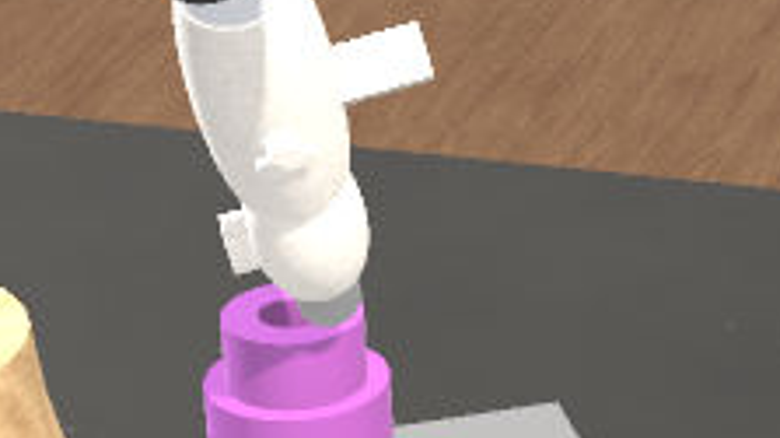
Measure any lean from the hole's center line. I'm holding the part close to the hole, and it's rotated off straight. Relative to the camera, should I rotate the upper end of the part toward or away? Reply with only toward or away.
away
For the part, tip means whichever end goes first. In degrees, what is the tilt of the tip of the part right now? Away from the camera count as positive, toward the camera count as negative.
+29°
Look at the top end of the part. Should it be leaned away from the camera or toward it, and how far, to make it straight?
Away from the camera, 29 degrees
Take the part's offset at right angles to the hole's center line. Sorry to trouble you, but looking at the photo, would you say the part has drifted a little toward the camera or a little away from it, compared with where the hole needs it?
toward
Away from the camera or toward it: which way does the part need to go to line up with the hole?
away
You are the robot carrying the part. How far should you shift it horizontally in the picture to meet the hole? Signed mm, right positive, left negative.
-3 mm
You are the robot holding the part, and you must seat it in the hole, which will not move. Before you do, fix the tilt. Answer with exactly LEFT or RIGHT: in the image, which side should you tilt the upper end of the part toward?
RIGHT
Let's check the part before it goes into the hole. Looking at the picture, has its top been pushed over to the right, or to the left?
Left
